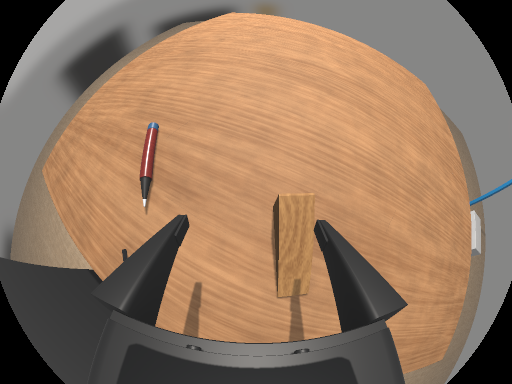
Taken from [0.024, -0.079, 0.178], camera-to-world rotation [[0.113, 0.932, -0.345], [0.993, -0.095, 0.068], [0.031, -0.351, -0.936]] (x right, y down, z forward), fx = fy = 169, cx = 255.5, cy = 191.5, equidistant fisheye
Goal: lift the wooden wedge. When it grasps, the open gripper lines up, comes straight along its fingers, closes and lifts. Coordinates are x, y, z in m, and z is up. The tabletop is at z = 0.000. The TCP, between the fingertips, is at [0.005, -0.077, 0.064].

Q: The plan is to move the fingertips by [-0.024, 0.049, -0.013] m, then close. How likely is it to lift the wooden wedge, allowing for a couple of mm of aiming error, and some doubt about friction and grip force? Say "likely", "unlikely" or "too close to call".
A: unlikely
